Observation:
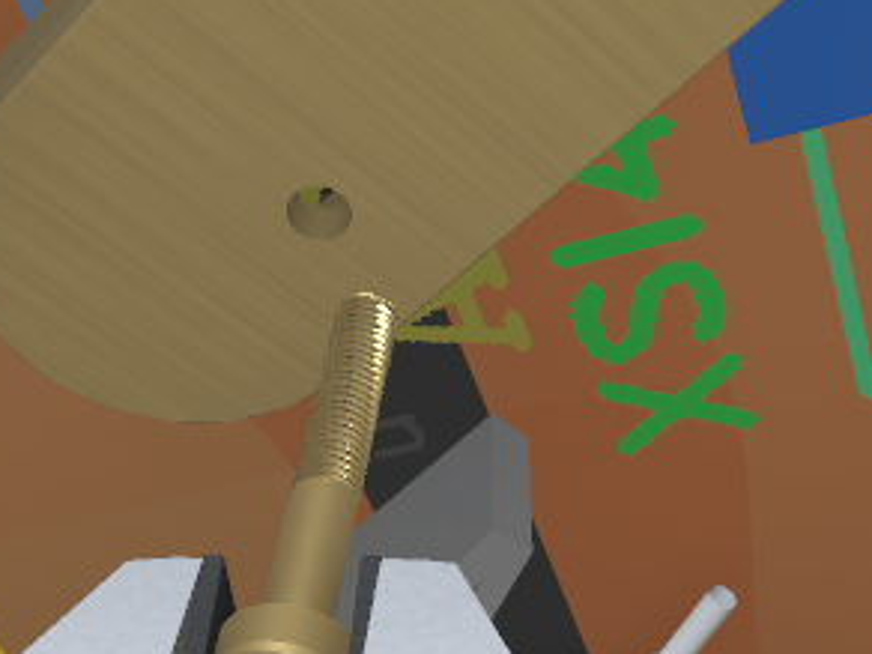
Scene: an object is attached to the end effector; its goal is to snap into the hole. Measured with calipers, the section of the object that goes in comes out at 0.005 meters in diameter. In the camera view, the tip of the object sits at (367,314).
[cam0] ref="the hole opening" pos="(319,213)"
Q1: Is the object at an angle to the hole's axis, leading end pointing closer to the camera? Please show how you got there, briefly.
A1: Leading end at (367,314)
30 mm back along its center line: (299,607)
If it were straight, that would be at (344,590)
The difference has a component of 23.9 px farther from the camera
At about 10.19 px/mm, that's 23.9 / 10.19 = 2.3 mm
Its tail end leans asin(2.3 / 30) = 4° that way, so its leading end points closer to the camera
=> yes
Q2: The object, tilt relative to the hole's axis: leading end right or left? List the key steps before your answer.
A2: Leading end at (367,314)
30 mm back along its center line: (299,607)
If it were straight, that would be at (344,590)
The difference has a component of 42.6 px left
At about 14.93 px/mm, that's 42.6 / 14.93 = 2.9 mm
Its tail end leans asin(2.9 / 30) = 6° that way, so its leading end points right
=> right
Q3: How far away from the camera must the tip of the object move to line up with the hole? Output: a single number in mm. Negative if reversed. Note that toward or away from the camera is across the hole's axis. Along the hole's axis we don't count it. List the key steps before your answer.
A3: Leading end at (367,314), hole at (319,213)
Gap along the axis ≈ 21.1 mm
Pushed straight in, it lands at (380,163)
Its miss has a component of 57.7 px closer to the camera
Scale that way ≈ 9.64 px/mm
Offset = 57.7 / 9.64 = 6.0 mm
=> 6.0
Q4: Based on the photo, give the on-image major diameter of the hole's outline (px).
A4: 66
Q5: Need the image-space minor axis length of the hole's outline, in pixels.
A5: 53
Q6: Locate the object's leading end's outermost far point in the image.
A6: (365,337)
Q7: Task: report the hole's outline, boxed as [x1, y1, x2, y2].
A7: [286, 186, 351, 240]
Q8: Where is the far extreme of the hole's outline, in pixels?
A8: (316,239)
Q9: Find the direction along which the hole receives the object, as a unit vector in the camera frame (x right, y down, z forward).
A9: [-0.03, -0.71, 0.71]
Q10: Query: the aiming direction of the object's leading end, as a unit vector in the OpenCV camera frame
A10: [0.08, -0.75, 0.66]
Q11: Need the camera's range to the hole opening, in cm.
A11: 17.2 cm
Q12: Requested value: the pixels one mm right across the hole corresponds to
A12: 11.5
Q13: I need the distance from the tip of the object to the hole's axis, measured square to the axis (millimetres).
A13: 7.7
